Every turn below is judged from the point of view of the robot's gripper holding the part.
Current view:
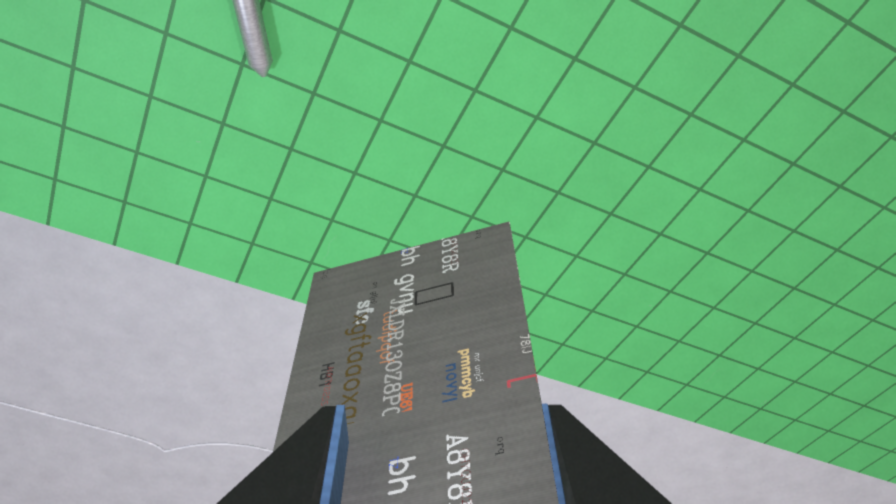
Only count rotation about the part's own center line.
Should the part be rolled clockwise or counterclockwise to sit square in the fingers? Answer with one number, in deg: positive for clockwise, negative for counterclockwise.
17
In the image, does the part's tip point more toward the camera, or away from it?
away
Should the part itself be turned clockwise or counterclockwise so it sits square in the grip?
clockwise
